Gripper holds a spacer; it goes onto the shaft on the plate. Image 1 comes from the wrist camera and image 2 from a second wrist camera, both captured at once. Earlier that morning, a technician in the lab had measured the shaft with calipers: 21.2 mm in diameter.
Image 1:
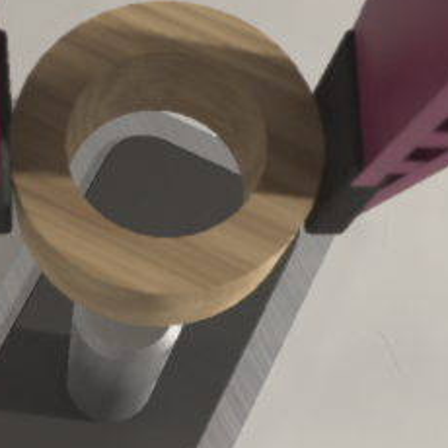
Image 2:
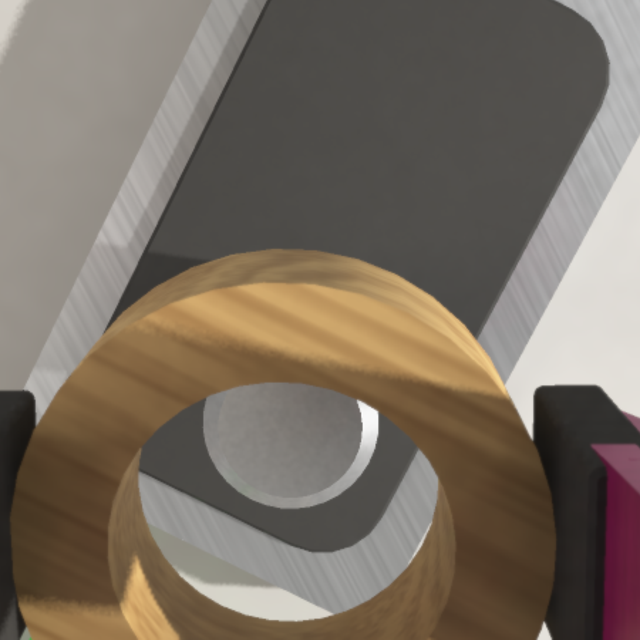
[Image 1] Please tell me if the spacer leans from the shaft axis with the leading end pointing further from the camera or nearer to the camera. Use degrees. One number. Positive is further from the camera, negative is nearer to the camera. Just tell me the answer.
3
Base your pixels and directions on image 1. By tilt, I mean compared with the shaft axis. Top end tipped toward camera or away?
toward
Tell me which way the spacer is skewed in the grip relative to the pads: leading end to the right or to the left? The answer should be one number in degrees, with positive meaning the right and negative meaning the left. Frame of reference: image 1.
1
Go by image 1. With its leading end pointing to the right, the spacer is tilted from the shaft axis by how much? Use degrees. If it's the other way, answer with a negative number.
0
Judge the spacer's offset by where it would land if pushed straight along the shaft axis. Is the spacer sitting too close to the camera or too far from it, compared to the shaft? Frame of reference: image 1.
Too far
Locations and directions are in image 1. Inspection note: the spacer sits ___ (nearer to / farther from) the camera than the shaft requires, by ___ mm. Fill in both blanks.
Farther from, 5 mm
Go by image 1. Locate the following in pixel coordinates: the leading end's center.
[154, 192]
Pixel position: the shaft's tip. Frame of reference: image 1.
[129, 306]
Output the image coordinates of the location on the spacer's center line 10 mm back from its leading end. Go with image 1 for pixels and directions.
[161, 162]
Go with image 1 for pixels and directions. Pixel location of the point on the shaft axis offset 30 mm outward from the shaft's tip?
[147, 242]
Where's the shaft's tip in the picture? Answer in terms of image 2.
[290, 428]
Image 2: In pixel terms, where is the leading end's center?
[287, 480]
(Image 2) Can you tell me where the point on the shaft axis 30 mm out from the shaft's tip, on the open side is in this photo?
[285, 509]
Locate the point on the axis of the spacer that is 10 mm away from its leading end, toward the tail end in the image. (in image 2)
[283, 522]
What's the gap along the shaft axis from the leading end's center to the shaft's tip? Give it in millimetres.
37 mm
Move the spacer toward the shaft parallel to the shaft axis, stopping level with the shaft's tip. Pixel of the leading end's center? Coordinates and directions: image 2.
[293, 386]
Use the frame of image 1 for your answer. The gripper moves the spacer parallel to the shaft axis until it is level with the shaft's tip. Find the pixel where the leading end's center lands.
[131, 281]
